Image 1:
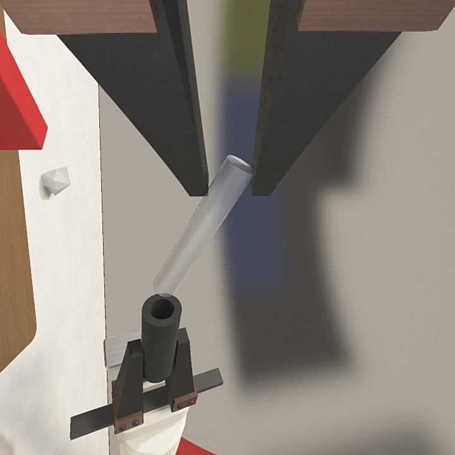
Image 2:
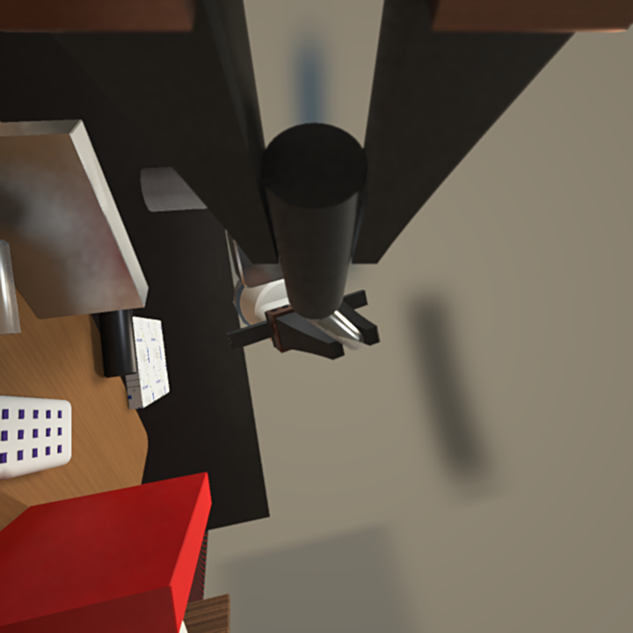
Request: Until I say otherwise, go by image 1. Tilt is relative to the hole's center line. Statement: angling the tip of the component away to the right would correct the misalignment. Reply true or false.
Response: true
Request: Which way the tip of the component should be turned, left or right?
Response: It should be turned to the right.
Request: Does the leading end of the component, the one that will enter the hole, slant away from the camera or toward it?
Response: toward
